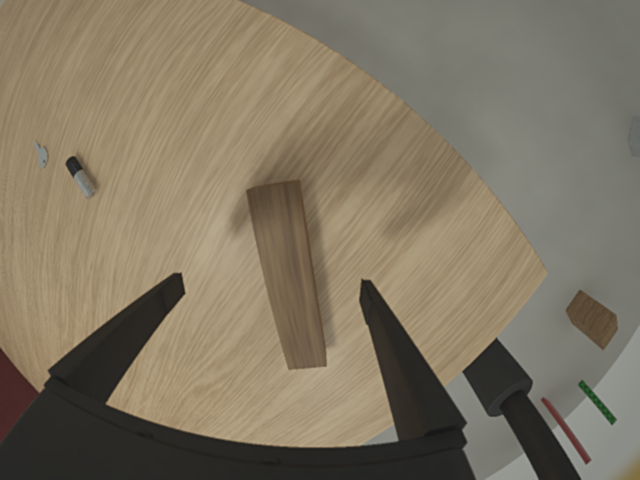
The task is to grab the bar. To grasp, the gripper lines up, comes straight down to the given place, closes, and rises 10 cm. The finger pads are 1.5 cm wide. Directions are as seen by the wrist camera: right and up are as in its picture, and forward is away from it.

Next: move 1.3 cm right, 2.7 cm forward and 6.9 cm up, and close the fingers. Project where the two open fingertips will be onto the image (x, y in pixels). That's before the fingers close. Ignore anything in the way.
[218, 182] and [371, 184]

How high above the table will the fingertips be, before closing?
1.5 cm

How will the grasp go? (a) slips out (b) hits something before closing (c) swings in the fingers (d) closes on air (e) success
e

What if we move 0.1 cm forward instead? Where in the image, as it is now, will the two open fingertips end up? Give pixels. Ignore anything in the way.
[184, 282] and [359, 289]

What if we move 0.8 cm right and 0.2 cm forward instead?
[196, 282] and [372, 288]
